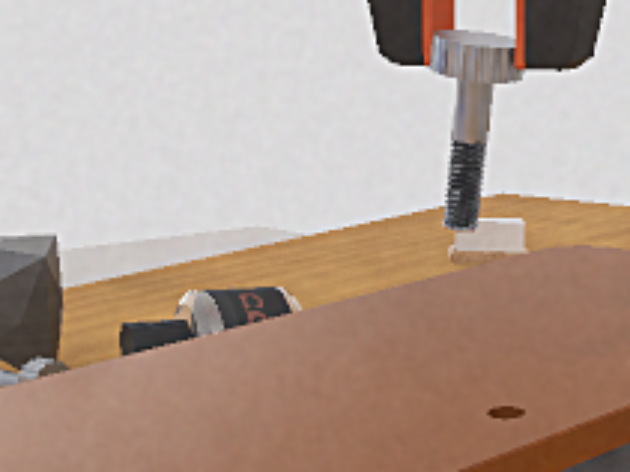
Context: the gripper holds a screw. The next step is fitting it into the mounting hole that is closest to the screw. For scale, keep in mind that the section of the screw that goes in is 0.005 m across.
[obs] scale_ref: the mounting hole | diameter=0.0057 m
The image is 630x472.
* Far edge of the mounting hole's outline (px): [505, 406]
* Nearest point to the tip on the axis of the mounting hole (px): [506, 221]
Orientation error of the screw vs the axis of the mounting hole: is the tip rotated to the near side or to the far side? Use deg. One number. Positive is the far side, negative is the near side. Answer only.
3.7
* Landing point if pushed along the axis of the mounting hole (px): [462, 420]
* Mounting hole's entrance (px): [506, 412]
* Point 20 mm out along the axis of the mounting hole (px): [506, 273]
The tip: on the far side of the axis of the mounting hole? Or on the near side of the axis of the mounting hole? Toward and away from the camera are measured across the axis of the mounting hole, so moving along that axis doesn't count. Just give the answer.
Near side
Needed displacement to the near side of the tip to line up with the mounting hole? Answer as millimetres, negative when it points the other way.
-3
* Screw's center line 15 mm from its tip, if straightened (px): [458, 106]
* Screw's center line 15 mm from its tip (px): [472, 108]
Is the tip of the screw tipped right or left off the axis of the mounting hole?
Left
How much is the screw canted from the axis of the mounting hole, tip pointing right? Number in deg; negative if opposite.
-7.1
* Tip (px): [460, 226]
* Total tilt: 8.0 degrees
